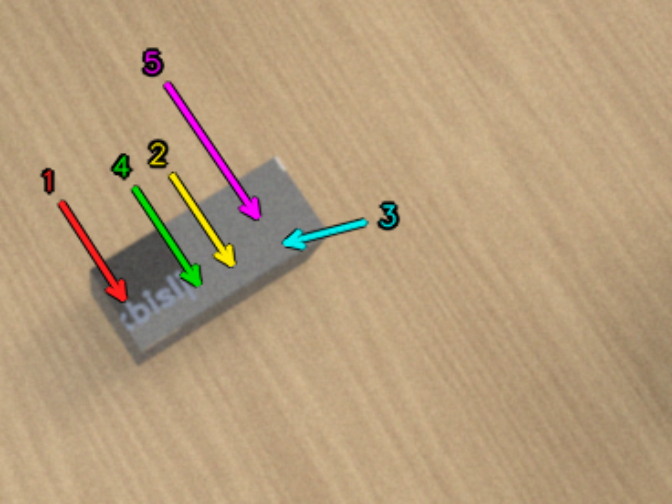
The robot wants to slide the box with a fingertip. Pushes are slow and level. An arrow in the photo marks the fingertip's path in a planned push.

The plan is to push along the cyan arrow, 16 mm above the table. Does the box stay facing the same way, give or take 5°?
Yes.
